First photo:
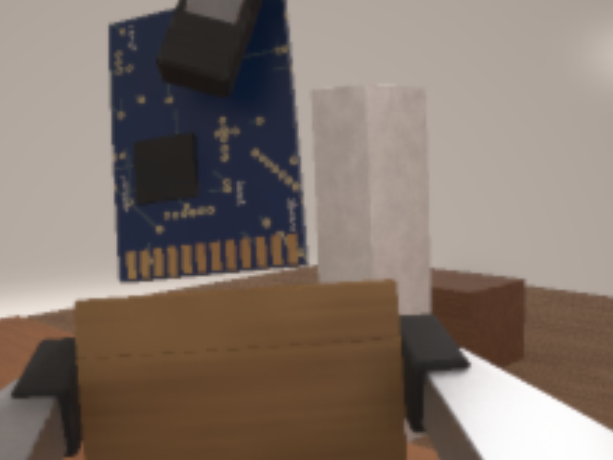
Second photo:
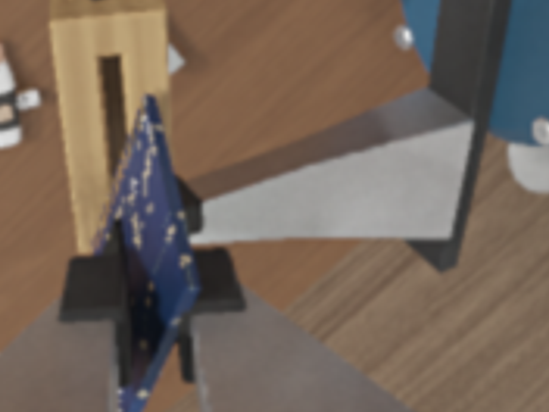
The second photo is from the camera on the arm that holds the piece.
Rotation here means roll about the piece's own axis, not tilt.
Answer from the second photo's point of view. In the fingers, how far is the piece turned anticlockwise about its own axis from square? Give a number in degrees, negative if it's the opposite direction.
-20

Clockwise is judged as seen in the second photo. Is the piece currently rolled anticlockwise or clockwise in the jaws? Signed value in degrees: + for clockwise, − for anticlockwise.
20

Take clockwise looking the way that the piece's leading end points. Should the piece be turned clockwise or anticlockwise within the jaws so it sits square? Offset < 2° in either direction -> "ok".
Anticlockwise

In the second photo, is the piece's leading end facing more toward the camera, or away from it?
Away

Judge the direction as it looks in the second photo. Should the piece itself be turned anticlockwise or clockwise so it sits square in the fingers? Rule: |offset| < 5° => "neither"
Anticlockwise
